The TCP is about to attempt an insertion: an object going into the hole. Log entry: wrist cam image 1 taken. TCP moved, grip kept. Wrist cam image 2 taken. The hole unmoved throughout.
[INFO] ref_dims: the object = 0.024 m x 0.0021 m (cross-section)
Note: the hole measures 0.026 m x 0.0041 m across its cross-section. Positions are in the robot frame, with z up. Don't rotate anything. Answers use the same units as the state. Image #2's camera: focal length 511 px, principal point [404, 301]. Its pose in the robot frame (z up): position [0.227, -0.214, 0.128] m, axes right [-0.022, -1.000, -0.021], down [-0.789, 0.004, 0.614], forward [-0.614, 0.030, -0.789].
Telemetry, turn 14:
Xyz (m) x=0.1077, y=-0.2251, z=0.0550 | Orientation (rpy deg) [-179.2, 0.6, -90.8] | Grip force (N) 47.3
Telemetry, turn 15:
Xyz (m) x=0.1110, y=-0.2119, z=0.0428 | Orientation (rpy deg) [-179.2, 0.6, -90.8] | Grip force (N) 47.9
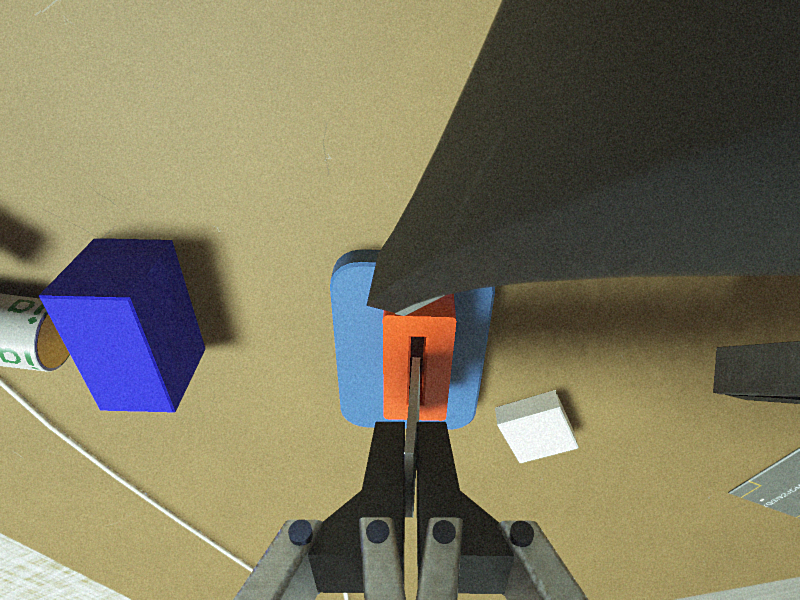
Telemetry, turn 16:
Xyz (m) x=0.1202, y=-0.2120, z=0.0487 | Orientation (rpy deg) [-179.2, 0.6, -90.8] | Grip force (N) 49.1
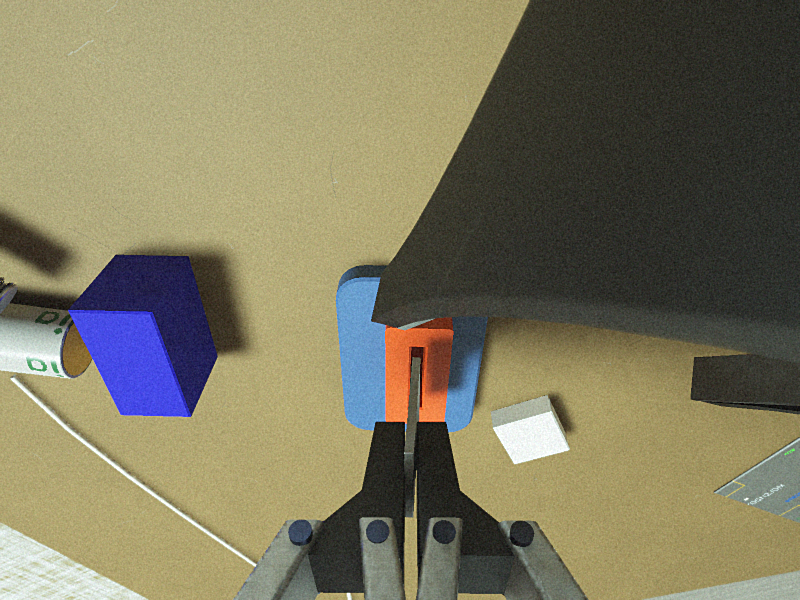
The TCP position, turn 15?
x=0.1110, y=-0.2119, z=0.0428
